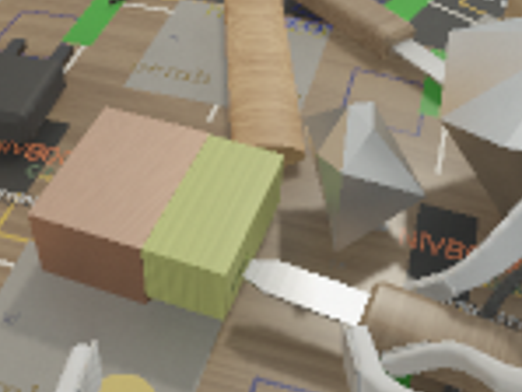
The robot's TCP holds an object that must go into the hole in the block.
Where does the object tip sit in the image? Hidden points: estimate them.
[247, 268]
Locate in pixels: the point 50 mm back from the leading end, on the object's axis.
[406, 328]
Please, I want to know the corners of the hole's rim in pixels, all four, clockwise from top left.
[249, 247], [248, 258], [231, 295], [231, 285]
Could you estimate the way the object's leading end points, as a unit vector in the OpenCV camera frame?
[-0.91, -0.35, 0.22]
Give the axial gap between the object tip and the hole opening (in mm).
2.1 mm
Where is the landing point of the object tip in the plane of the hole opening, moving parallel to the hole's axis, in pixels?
[240, 266]
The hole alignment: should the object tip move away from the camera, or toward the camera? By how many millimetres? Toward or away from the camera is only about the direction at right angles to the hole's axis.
Can't tell exactly from this view: probably between 12.0 mm toward and 12.0 mm away. I'd look again from closer, or from another side.
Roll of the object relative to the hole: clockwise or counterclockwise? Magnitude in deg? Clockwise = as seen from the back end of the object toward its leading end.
Can't tell exactly from this view: probably between 7.0° clockwise and 33.0° counterclockwise. A closer look or another angle would help.
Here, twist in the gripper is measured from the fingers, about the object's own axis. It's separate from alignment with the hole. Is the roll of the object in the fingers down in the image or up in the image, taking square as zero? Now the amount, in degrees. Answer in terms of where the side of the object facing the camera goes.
Unclear from this view: somewhere between 23.0° up and 17.0° down. A closer look or another angle would help.
